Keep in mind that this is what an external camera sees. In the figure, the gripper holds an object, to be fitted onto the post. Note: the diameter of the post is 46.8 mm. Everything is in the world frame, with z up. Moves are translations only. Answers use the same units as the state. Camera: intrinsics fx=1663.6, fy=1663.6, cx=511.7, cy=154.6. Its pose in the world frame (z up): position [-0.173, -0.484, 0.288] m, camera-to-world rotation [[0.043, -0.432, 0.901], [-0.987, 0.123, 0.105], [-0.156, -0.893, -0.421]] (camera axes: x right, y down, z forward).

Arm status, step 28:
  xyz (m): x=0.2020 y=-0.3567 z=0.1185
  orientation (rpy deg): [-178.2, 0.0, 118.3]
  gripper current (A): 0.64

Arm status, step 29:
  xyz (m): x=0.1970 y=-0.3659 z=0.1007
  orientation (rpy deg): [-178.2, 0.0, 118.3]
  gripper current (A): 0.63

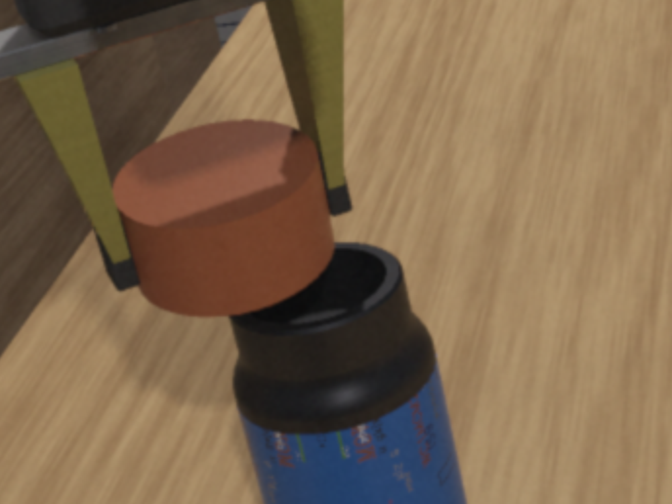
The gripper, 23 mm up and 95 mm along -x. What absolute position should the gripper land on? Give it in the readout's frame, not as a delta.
x=0.1020 y=-0.3659 z=0.1237
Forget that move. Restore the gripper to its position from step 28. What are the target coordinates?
x=0.2020 y=-0.3567 z=0.1185
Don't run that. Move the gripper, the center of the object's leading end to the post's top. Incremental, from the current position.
x=0.0046 y=-0.0171 z=-0.0128
